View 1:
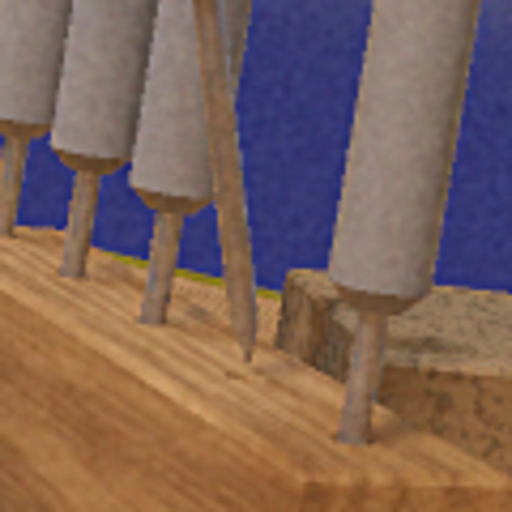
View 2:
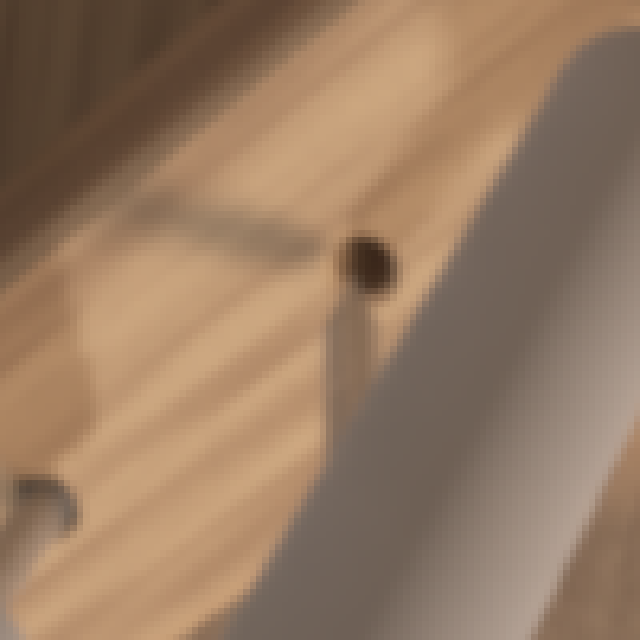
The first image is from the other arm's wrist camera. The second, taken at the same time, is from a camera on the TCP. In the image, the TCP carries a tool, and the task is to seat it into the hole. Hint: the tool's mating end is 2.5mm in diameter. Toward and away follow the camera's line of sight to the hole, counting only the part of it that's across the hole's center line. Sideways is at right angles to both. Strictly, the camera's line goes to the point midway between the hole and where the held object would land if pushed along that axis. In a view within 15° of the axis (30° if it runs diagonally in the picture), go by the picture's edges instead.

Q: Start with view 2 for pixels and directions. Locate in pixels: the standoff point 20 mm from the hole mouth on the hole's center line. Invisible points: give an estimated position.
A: (215, 497)

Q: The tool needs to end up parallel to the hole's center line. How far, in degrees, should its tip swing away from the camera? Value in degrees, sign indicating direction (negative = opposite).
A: 1.0

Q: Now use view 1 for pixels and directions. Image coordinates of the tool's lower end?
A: (249, 362)

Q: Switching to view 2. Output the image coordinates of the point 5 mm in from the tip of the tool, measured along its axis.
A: (352, 352)

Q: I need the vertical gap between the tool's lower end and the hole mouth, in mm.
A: 1.3

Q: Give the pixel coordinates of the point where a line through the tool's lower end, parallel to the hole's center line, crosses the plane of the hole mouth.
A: (361, 265)

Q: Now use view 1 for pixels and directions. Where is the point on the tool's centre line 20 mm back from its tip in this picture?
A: (224, 147)

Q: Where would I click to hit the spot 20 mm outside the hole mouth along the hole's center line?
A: (282, 152)

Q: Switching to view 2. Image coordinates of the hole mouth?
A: (360, 269)

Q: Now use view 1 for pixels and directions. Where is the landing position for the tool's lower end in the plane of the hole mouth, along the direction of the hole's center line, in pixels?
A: (246, 377)

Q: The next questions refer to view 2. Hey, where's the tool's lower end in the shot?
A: (352, 279)

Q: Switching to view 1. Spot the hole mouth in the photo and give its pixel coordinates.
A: (244, 376)

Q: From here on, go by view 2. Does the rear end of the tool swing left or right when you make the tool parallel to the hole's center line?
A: Left

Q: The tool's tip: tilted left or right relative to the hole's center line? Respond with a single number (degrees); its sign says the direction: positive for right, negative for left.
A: -19.4

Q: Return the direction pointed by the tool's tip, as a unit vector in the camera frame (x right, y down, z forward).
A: [0.00, -0.72, 0.69]
